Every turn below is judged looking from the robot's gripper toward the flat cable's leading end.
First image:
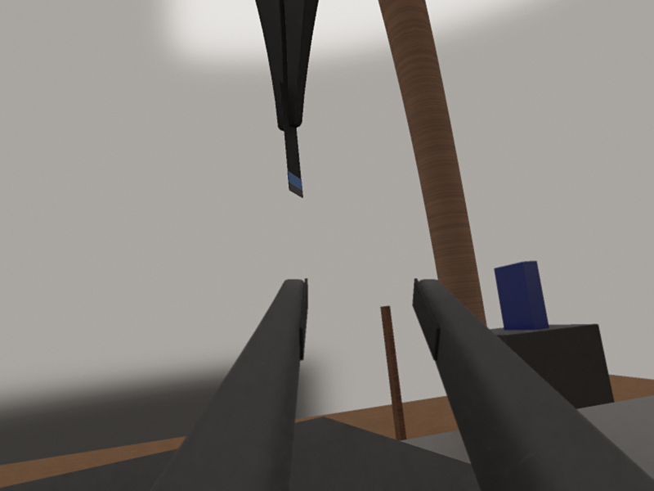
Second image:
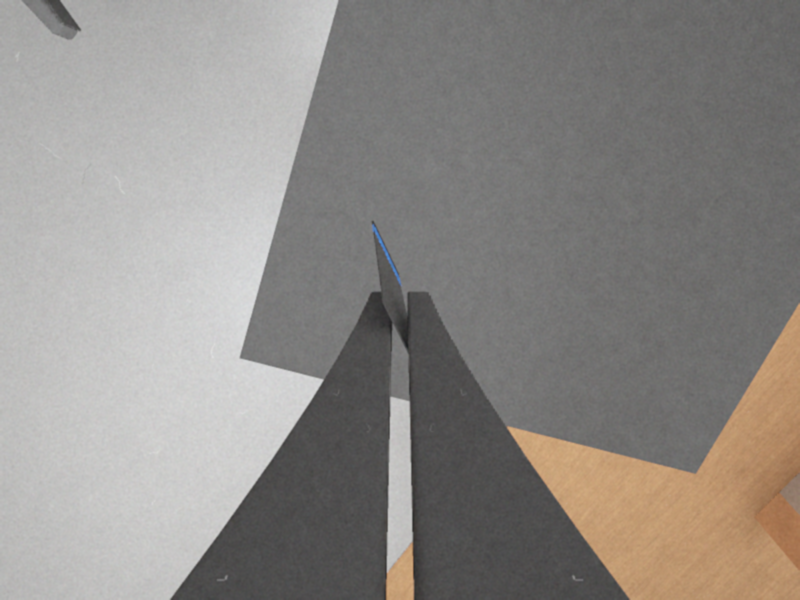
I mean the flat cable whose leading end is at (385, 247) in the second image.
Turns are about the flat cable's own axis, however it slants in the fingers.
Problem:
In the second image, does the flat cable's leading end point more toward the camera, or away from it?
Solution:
away
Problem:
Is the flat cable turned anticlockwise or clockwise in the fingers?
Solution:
anticlockwise
